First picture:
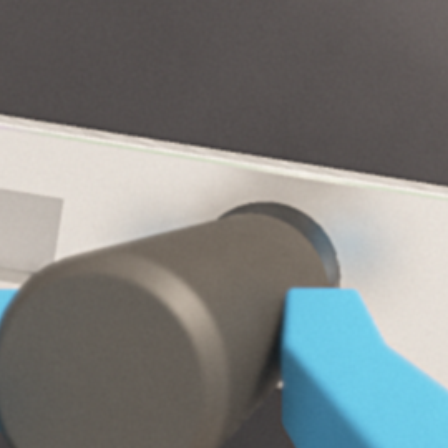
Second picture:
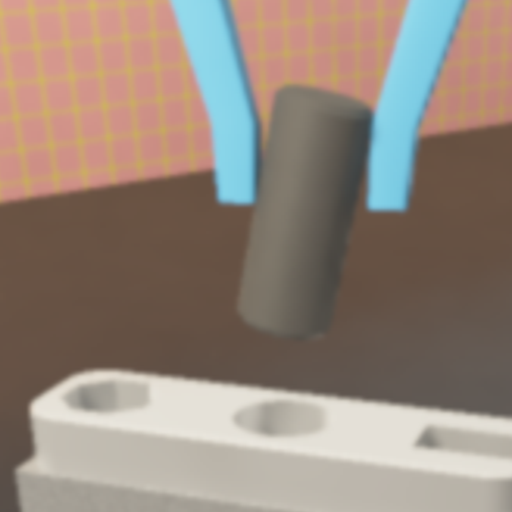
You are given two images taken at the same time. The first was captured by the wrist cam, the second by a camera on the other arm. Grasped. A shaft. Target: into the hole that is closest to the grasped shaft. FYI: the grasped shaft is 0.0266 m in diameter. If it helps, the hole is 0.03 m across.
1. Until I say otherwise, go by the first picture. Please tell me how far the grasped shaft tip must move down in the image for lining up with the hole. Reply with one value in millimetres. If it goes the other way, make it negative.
1.4
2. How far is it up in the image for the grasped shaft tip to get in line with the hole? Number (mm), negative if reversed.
-1.4
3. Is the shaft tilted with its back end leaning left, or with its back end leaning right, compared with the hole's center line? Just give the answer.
left
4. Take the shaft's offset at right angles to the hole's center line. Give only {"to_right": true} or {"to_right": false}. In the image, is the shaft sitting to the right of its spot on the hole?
{"to_right": false}
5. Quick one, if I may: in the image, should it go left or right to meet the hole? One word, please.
right
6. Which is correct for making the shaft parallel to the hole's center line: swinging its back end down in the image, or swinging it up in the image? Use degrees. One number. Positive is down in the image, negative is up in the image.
-0.1
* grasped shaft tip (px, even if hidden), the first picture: [253, 292]
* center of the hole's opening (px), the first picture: [264, 277]
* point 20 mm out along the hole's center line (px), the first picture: [259, 292]
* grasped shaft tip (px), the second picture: [283, 324]
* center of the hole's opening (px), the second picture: [283, 417]
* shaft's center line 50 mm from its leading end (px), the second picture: [318, 142]
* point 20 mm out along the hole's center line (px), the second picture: [282, 352]
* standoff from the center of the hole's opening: 28.7 mm
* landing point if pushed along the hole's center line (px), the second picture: [284, 419]
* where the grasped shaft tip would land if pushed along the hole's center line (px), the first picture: [261, 270]
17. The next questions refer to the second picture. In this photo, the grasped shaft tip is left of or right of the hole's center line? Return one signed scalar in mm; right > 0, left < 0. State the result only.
0.4
